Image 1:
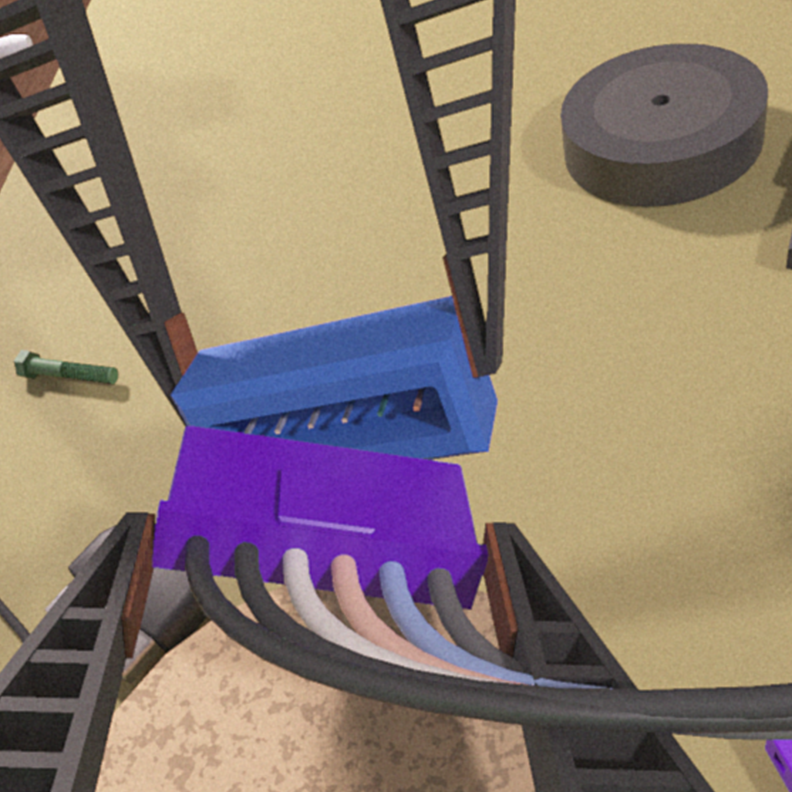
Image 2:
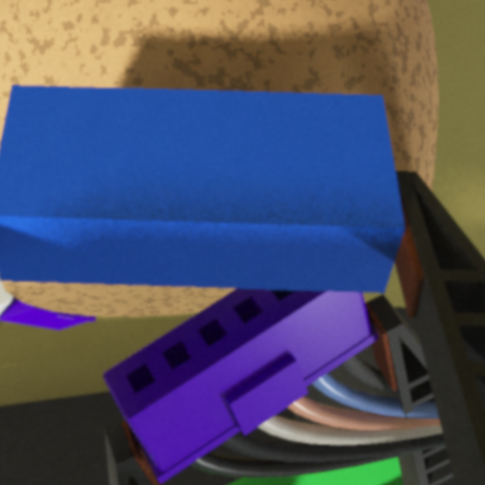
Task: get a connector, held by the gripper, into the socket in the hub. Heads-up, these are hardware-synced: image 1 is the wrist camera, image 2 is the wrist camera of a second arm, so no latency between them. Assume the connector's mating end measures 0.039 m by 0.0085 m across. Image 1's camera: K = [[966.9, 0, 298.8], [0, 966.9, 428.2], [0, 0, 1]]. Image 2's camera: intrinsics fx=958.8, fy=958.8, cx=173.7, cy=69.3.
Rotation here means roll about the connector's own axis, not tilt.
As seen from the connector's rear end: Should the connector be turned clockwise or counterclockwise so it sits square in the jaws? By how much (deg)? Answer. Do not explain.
counterclockwise, 8 deg
